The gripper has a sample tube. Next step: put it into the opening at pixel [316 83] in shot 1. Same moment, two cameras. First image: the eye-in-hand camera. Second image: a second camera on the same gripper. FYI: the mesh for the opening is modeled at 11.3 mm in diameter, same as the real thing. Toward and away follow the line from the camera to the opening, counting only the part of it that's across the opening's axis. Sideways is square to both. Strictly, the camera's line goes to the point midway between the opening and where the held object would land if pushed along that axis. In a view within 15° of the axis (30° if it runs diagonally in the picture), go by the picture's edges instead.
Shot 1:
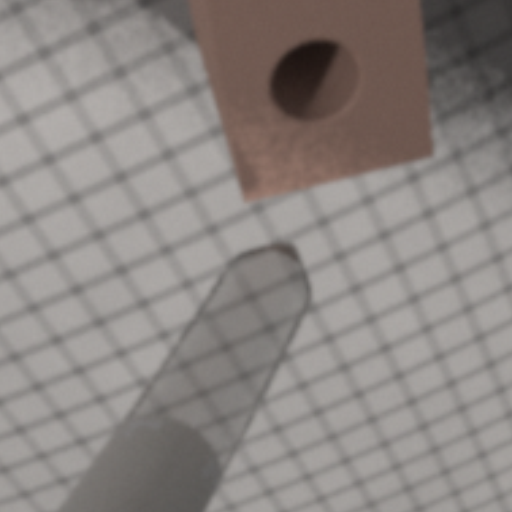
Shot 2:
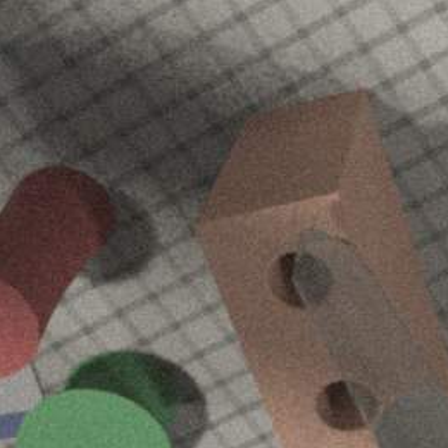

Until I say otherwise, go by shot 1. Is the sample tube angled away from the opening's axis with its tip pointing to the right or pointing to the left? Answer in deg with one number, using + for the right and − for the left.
21
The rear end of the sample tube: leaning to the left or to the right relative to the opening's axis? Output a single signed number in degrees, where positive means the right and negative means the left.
-21
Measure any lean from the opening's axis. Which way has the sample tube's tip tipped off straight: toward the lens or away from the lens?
Away from the lens, by 17°.
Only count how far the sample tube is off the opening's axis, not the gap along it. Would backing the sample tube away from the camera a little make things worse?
Yes
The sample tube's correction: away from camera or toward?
Toward the camera.
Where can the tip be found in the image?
[287, 251]
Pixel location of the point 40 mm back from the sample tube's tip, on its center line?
[172, 449]
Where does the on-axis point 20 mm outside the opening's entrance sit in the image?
[357, 169]
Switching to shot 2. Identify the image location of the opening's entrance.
[299, 281]
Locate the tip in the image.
[307, 234]
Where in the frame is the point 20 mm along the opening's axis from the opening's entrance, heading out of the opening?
[278, 353]
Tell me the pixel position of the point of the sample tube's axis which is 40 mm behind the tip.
[408, 410]
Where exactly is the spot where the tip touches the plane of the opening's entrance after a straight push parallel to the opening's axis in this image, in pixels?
[318, 197]
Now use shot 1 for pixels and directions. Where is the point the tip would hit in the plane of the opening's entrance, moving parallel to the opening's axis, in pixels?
[269, 196]
